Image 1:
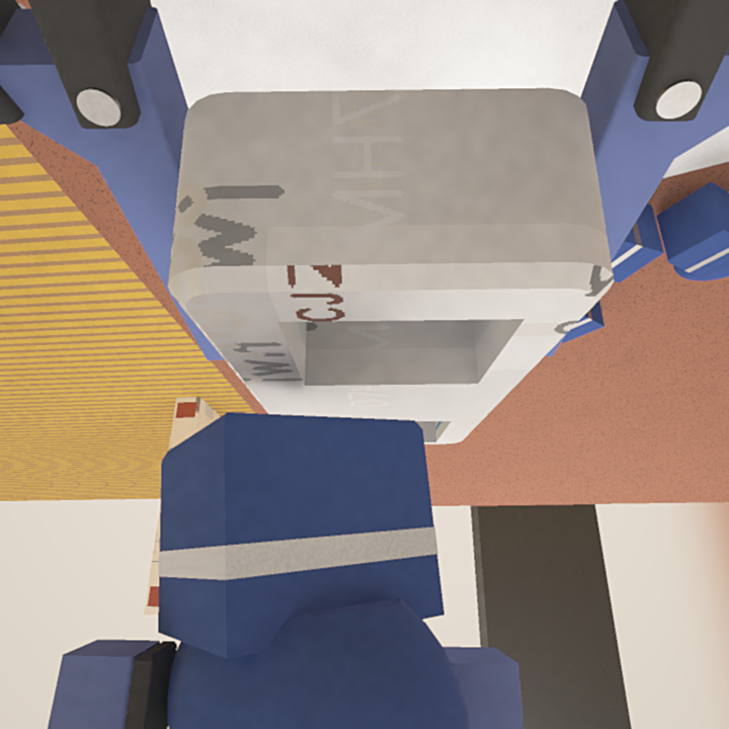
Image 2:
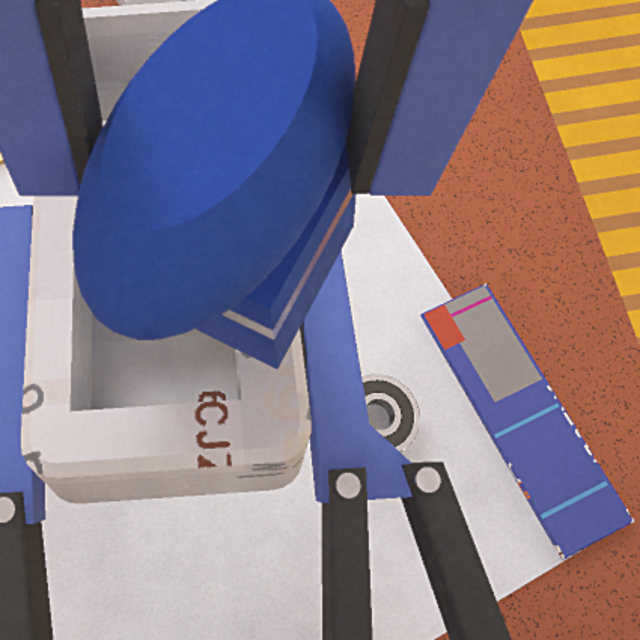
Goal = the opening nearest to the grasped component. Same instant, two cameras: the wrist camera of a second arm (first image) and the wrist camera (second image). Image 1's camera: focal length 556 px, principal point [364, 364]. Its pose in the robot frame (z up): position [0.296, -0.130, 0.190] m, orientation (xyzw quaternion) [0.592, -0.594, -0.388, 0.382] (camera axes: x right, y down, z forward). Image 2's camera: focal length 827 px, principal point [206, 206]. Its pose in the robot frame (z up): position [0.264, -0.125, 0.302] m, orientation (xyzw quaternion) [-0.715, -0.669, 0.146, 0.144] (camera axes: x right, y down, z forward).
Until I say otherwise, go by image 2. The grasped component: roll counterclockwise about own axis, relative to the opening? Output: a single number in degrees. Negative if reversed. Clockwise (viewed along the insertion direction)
-33

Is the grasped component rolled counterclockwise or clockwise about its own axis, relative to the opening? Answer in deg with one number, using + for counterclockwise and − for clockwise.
-33

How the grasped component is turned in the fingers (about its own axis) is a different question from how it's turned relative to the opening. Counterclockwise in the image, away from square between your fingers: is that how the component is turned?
No

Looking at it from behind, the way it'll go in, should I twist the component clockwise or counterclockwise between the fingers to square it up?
counterclockwise

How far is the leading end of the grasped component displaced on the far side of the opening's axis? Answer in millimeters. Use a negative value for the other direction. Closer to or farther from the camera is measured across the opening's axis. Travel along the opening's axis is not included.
+5

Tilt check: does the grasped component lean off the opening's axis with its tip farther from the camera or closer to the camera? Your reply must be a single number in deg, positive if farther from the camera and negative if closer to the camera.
-1

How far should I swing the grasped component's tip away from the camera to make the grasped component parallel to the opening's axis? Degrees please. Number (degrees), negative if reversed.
+1
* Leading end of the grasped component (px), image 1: [285, 436]
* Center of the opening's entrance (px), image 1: [395, 358]
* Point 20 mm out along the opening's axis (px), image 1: [399, 499]
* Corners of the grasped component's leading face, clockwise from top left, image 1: [167, 451], [227, 412], [414, 420], [322, 451]
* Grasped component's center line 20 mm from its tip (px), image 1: [292, 578]
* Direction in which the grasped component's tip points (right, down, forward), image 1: [-0.09, -0.95, 0.29]
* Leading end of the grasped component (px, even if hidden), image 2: [241, 264]
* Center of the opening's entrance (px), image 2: [153, 325]
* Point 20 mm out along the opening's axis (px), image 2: [141, 277]
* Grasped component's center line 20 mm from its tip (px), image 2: [231, 206]
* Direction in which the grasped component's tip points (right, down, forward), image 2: [0.11, 0.50, 0.86]
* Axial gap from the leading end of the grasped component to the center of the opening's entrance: 10 mm
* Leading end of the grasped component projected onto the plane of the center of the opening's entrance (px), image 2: [241, 288]
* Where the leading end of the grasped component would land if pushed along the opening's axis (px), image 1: [287, 371]
